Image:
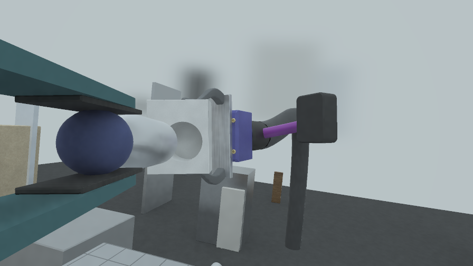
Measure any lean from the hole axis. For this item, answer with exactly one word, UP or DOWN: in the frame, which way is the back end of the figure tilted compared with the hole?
UP

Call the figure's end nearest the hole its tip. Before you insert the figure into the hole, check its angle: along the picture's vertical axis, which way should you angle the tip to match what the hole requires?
Up

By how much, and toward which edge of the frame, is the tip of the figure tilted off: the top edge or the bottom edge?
1.8° toward the bottom edge

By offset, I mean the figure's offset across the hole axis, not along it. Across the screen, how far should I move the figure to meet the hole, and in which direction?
6 mm to the right

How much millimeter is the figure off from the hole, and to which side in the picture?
6 mm to the left
